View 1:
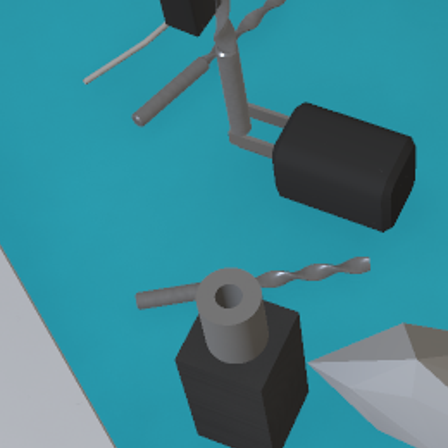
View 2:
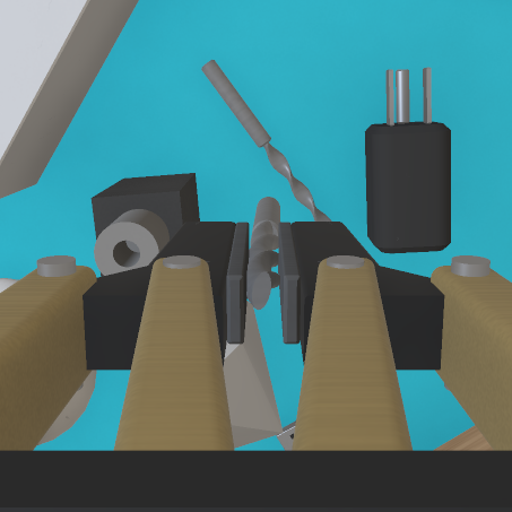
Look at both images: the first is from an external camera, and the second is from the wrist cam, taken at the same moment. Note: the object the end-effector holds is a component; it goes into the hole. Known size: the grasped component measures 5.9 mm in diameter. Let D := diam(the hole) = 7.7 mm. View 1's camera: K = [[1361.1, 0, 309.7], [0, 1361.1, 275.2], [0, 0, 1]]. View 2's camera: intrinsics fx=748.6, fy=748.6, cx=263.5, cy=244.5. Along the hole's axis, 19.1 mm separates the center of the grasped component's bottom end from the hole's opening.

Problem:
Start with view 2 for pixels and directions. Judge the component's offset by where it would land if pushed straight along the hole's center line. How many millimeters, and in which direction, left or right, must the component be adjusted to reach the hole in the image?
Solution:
39.5 mm, left

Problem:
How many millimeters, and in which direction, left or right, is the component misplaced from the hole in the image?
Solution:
39.5 mm, right

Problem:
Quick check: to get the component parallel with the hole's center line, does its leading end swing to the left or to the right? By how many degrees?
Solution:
Left, 1 degree

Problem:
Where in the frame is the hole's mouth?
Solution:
[126, 253]

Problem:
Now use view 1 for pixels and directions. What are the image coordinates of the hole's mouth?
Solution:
[228, 296]

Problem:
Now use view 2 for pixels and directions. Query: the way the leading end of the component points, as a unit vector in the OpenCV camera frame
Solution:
[0.02, -0.20, 0.98]

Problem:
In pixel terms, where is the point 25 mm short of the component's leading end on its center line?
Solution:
[267, 225]

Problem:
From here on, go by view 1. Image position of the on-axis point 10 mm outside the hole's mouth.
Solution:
[224, 277]

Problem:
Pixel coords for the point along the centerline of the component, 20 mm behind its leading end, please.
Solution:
[233, 84]

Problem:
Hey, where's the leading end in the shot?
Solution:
[241, 128]

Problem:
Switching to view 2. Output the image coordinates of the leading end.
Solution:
[268, 208]

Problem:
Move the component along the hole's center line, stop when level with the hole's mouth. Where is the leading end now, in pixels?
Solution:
[268, 197]

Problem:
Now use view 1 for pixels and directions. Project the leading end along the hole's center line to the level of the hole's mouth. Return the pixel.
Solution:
[247, 168]

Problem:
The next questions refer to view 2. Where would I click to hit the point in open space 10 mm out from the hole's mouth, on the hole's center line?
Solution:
[119, 261]

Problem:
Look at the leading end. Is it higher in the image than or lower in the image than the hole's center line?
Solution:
Higher
